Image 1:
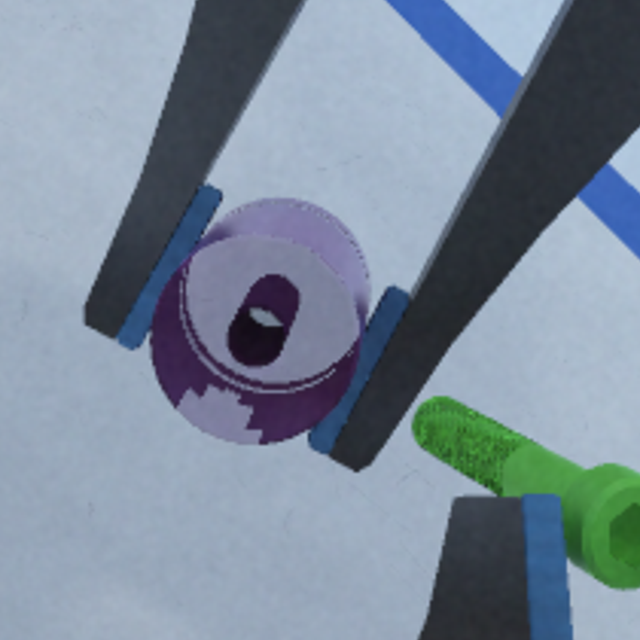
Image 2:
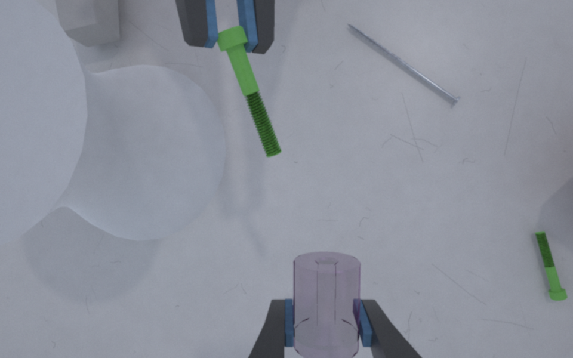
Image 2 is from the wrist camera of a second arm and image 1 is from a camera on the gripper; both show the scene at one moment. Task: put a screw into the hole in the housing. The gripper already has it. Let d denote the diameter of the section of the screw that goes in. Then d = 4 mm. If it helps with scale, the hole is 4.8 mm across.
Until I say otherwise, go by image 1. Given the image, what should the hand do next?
Tilt the screw's tail end 22.8 degrees left, pivoting on its tip. Move the screw 15.2 mm left. Then guide it straight in.
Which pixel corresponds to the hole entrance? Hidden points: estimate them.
(254, 340)
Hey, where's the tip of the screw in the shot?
(437, 423)
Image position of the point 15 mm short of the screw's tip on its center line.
(530, 476)
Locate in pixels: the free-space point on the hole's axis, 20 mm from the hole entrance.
(227, 398)
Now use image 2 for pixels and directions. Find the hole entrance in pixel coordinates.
(326, 260)
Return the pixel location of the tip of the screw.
(274, 154)
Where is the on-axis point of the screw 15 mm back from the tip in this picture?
(251, 92)
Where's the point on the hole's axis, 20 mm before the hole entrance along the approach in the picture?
(327, 184)
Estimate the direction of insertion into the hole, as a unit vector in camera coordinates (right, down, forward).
[0.00, 0.99, 0.10]
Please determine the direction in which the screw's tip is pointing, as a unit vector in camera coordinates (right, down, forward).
[0.33, 0.90, 0.29]
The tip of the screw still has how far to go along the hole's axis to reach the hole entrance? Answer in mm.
27.8 mm
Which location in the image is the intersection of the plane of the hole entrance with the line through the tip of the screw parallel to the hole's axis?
(274, 270)
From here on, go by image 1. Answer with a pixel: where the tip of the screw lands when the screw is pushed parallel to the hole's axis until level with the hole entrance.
(439, 339)
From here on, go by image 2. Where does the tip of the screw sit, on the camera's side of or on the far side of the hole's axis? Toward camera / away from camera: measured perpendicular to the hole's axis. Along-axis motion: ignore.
camera's side
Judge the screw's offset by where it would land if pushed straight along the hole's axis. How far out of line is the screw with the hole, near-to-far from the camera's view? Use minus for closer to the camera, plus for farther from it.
-7.9 mm
